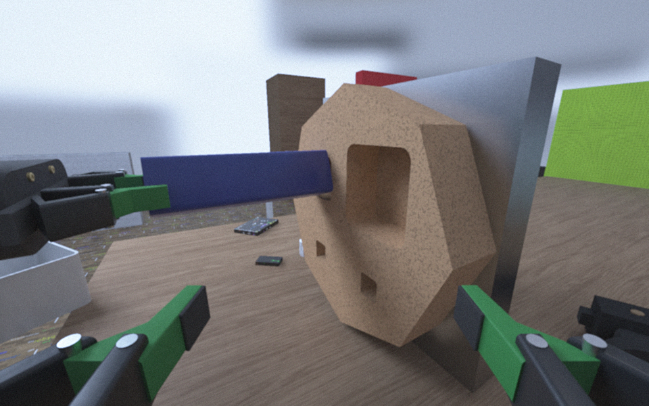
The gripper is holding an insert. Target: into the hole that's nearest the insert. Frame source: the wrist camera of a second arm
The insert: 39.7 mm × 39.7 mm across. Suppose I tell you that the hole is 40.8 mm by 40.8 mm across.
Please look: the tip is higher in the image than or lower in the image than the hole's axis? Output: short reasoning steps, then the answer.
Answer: Tip at x=320, y=173, hole at x=320, y=177
Gap along the axis ≈ 0.8 mm
Pushed straight in, it lands at x=321, y=173
Its miss has a component of 3.2 px toward the top of the picture
Scale that way ≈ 1.02 px/mm
Offset = 3.2 / 1.02 = 3.1 mm
Answer: Higher
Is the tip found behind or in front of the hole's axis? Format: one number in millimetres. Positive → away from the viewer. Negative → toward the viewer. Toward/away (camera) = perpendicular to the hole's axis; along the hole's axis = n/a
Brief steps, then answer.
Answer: Tip at x=320, y=173, hole at x=320, y=177
Gap along the axis ≈ 0.8 mm
Pushed straight in, it lands at x=321, y=173
Its miss has a component of 1.5 px toward the viewer
Scale that way ≈ 0.49 px/mm
Offset = 1.5 / 0.49 = 3.1 mm
Answer: -3.1
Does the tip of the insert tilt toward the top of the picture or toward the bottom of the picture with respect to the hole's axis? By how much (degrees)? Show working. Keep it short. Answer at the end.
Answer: Tip at x=320, y=173
50 mm back along its center line: x=271, y=178
If it were straight, that would be at x=271, y=178
The difference has a component of 0.0 px toward the bottom of the picture
At about 1.13 px/mm, that's 0.0 / 1.13 = 0.0 mm
Its rear end leans asin(0.0 / 50) = 0° that way
Answer: 0°
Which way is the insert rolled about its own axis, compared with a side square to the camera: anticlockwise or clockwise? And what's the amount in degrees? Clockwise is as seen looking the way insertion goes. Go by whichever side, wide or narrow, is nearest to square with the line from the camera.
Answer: Anticlockwise, 8°
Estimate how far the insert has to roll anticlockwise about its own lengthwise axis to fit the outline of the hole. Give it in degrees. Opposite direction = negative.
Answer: -18
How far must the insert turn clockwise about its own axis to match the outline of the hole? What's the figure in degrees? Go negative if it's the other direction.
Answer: 18
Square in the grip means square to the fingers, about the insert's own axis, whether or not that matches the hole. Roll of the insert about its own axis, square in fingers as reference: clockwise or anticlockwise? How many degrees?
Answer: Anticlockwise, 18°
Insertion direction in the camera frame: [0.85, -0.14, 0.51]
